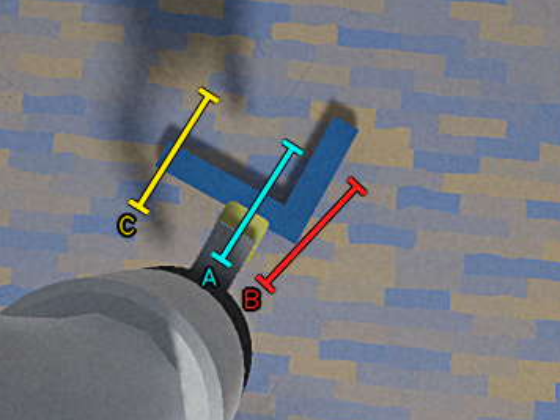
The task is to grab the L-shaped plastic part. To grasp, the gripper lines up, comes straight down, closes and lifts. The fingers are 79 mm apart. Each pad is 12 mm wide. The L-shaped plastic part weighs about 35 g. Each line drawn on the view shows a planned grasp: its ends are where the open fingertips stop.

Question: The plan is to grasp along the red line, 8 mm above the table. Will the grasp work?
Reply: No.
